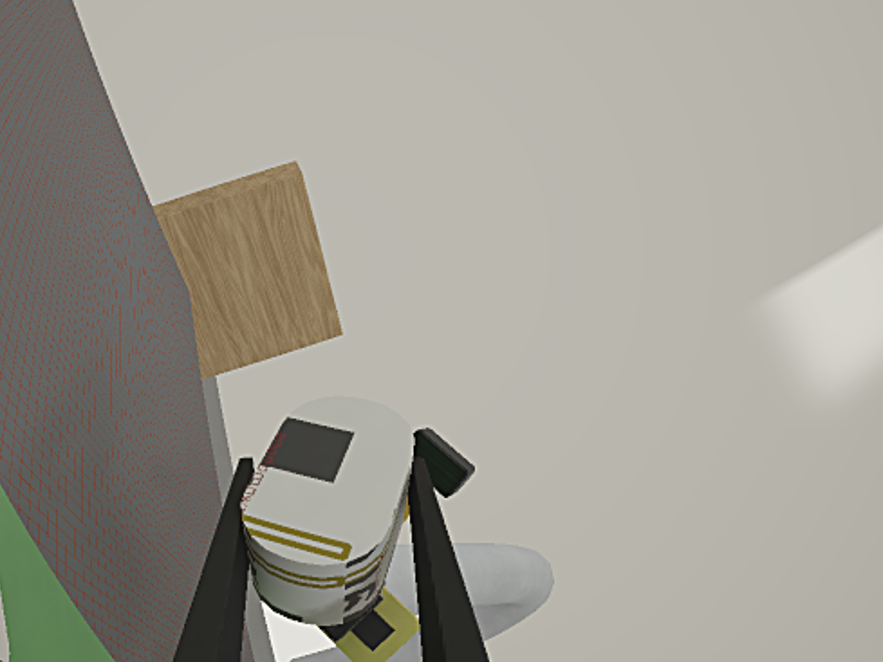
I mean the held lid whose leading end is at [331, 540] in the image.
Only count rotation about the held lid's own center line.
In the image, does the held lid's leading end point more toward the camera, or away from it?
away
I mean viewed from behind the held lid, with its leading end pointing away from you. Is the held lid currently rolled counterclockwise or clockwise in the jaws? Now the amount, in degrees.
18 degrees clockwise
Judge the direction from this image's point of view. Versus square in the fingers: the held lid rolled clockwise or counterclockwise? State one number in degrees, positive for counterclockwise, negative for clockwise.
-18
